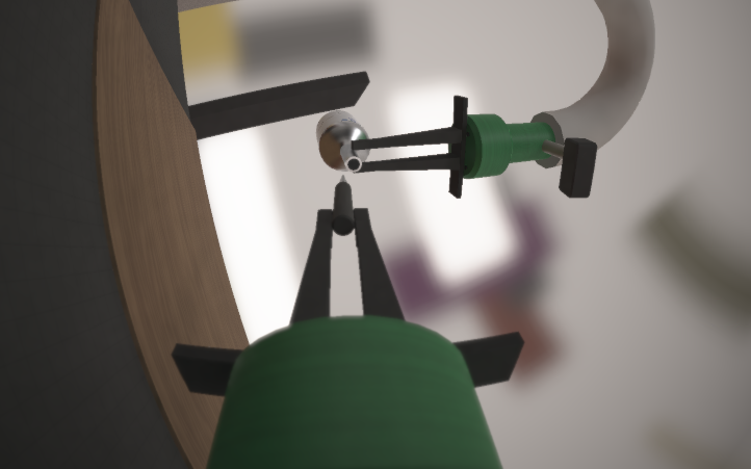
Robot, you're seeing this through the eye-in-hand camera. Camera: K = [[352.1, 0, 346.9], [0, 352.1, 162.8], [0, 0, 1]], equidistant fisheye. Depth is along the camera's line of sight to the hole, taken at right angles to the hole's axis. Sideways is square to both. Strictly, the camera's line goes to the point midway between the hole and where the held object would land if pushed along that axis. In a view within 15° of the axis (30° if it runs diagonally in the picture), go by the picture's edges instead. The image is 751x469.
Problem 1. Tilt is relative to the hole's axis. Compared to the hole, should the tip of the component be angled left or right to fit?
Left.
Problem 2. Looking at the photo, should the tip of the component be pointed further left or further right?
It should be pointed further left.
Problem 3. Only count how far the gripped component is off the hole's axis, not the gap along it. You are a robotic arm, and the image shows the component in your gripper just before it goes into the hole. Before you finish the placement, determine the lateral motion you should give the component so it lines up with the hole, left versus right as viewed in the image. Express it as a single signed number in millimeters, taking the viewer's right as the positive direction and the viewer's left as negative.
+11.9 mm
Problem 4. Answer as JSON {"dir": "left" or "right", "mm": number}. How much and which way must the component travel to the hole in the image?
{"dir": "right", "mm": 11.9}
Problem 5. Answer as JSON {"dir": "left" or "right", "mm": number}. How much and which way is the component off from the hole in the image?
{"dir": "left", "mm": 11.9}
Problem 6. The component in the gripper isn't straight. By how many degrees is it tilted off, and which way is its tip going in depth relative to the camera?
9°, tip away from the camera
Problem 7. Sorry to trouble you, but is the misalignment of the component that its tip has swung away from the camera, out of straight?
Yes
